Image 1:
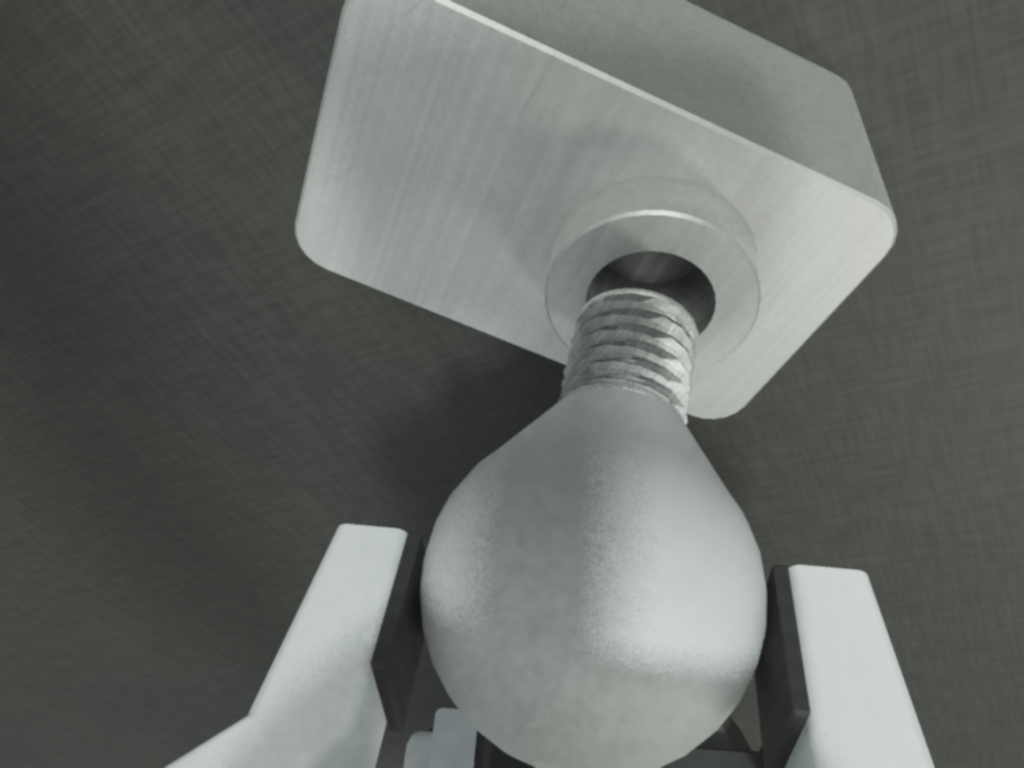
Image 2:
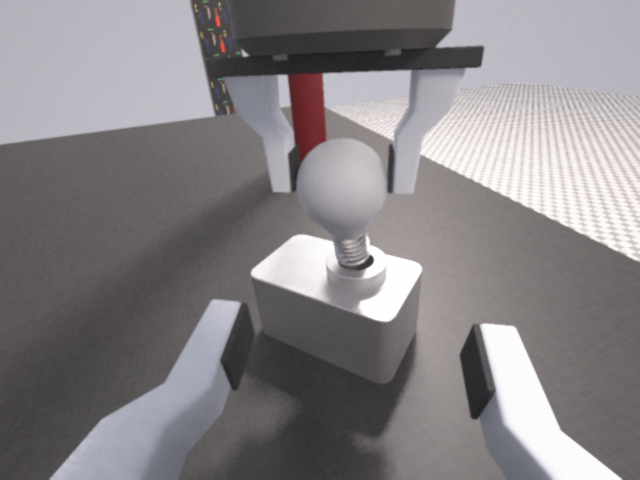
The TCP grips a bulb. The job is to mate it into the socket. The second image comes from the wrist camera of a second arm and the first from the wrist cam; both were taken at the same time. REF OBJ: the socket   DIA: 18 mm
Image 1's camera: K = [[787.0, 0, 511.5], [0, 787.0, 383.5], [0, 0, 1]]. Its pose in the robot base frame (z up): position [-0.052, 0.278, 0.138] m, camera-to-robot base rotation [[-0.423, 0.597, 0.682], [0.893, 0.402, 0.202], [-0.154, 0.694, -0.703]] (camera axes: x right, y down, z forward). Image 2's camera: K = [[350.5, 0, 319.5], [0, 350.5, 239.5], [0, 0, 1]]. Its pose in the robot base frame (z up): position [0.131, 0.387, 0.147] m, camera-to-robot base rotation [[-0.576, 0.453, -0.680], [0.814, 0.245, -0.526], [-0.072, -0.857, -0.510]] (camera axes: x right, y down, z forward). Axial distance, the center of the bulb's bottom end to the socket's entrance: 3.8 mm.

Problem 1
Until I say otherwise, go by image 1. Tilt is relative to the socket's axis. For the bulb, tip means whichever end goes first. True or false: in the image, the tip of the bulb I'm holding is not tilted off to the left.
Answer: True

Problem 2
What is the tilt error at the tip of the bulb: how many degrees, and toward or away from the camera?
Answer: 9° toward the camera

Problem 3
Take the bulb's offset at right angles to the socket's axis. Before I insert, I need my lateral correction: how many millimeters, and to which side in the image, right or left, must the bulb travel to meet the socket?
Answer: 2 mm, right

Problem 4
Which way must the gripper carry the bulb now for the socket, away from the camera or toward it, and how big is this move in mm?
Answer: Toward the camera, 1 mm.

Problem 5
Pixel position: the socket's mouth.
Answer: (649, 304)

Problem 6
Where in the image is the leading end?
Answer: (636, 327)

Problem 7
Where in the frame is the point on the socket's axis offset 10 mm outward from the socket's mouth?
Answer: (647, 351)

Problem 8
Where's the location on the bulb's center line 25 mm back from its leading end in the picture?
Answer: (609, 483)

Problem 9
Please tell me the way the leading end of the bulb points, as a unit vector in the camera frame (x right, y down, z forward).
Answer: [0.22, -0.79, 0.57]

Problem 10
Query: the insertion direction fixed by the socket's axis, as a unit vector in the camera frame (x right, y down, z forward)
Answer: [0.15, -0.69, 0.70]

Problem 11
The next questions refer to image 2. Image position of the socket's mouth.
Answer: (356, 259)

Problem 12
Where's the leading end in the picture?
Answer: (352, 254)

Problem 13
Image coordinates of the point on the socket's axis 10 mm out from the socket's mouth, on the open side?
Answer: (355, 242)

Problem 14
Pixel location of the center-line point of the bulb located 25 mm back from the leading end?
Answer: (346, 212)

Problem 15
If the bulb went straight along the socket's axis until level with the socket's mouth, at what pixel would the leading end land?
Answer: (352, 261)

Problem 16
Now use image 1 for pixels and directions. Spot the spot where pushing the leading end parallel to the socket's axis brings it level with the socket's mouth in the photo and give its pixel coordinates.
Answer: (638, 309)
